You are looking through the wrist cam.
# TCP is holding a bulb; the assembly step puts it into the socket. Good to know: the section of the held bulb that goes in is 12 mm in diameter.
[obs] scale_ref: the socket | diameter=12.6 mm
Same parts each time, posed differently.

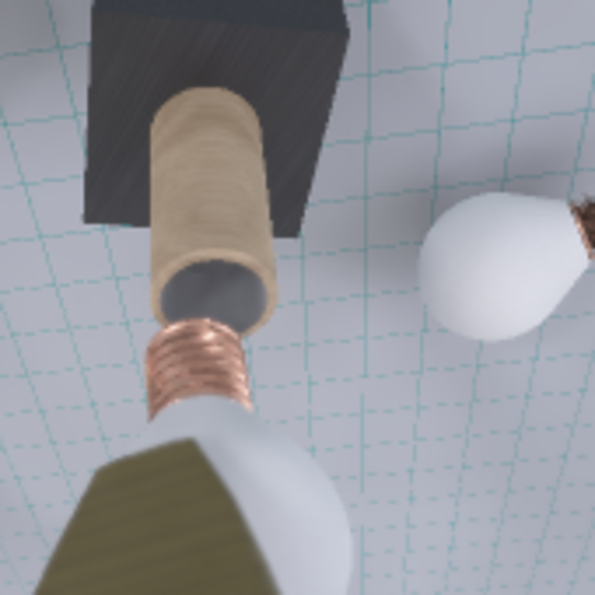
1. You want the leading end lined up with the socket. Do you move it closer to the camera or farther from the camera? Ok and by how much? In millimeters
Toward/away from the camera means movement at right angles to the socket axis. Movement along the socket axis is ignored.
closer, 4.8 mm
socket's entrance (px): [213, 301]

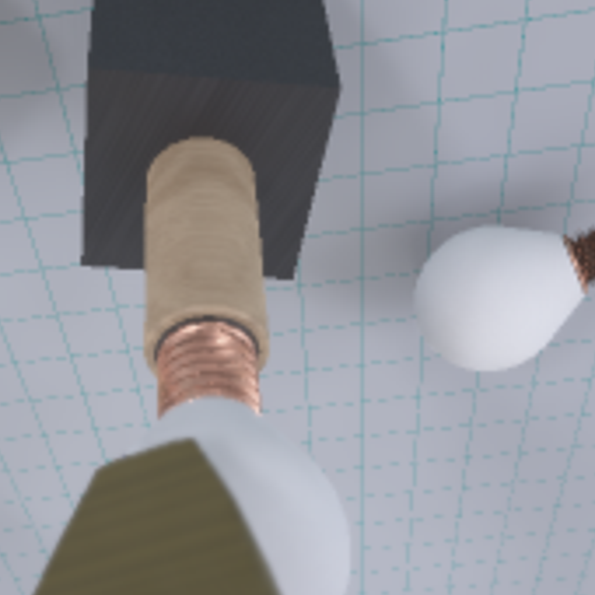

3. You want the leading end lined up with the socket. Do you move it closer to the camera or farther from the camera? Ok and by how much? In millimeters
0.0 mm
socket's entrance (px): [206, 354]

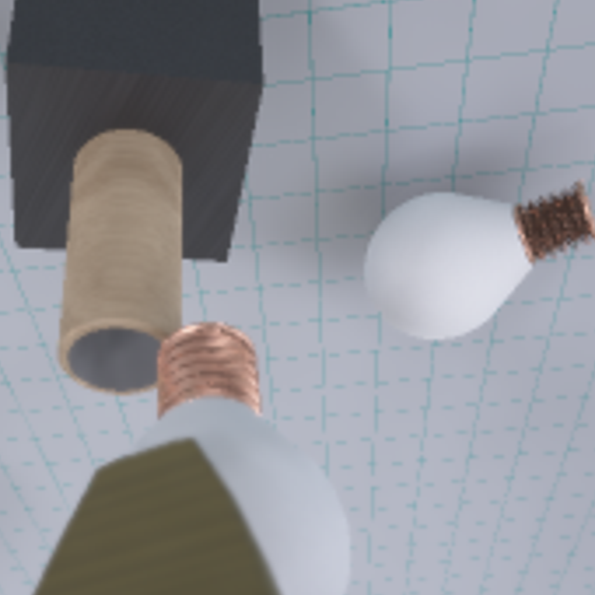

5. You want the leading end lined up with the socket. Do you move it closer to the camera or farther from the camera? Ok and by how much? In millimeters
farther, 2.4 mm
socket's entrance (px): [119, 360]

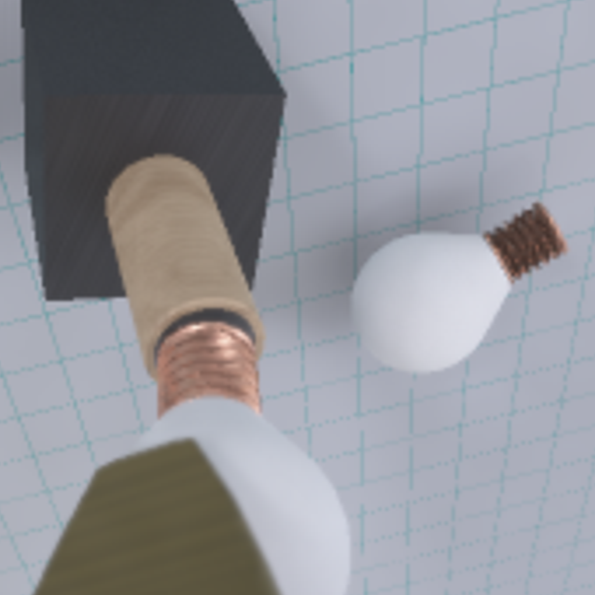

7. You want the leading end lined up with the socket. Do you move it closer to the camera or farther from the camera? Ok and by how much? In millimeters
farther, 0.3 mm
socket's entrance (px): [205, 350]
